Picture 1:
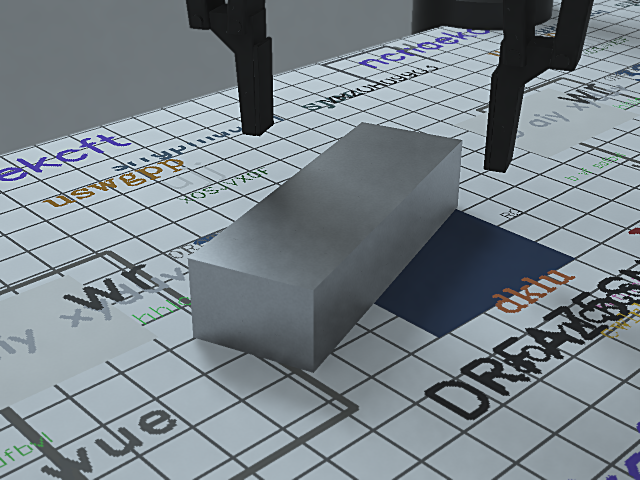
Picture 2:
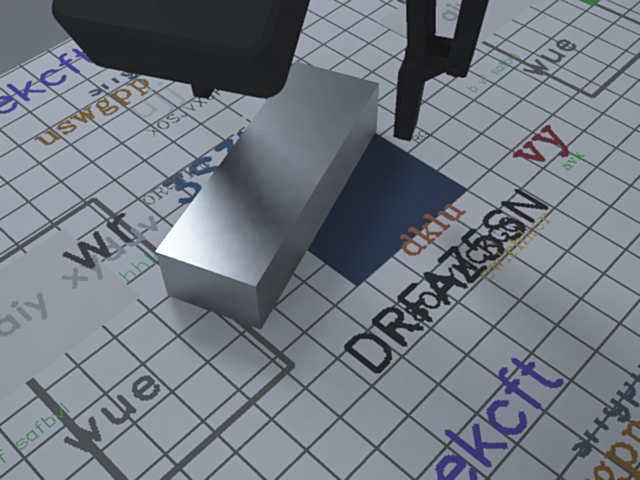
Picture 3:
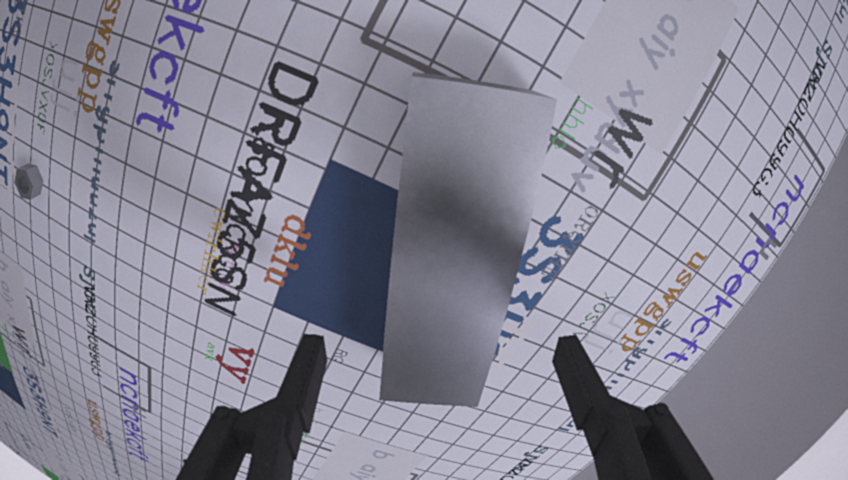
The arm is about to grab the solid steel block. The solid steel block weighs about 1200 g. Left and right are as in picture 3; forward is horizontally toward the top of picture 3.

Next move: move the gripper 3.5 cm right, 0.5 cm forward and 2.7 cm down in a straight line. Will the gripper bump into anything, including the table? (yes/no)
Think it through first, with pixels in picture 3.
Path of the gripper's tip: (442, 351) to (526, 294)
Height above the table: 3.5 cm to 0.8 cm
After 2.6 cm, a finger hits the solid steel block at (384, 342).
Answer: yes
